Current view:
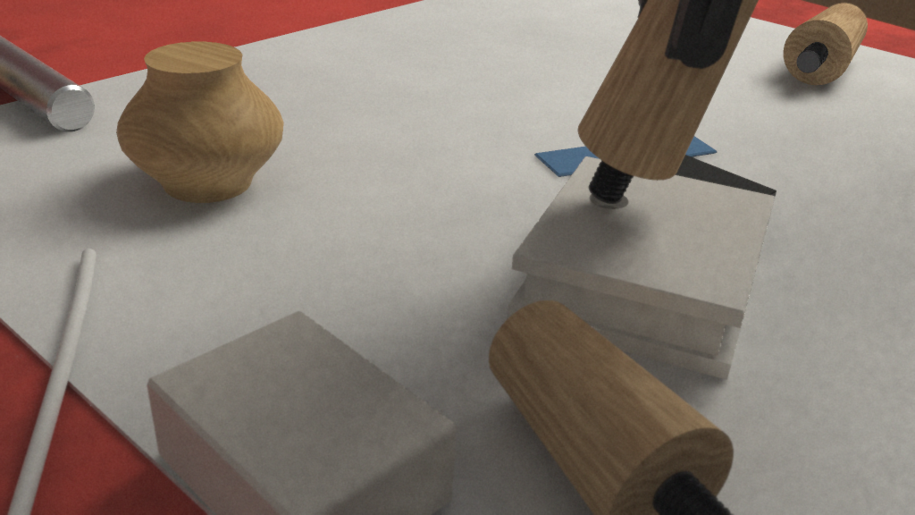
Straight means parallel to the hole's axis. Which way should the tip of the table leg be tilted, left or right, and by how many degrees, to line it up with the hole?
Right, 17 degrees

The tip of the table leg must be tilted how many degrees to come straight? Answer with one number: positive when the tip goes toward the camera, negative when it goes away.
+2°

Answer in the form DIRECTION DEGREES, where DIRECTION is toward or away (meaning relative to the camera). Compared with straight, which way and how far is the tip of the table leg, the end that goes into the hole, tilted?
away 2

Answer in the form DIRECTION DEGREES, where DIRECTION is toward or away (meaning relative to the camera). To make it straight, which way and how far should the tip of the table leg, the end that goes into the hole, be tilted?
toward 2

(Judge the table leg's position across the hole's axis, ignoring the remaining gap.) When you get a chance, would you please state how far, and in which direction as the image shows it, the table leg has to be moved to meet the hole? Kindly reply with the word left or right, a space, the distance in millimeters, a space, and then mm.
right 1.5 mm

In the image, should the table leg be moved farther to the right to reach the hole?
Yes

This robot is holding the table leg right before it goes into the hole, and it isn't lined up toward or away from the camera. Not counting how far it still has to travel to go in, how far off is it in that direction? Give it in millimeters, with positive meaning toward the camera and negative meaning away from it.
+3.5 mm

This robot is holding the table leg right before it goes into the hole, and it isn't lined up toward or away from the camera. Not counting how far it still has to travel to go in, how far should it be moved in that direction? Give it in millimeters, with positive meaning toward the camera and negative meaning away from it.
-3.5 mm
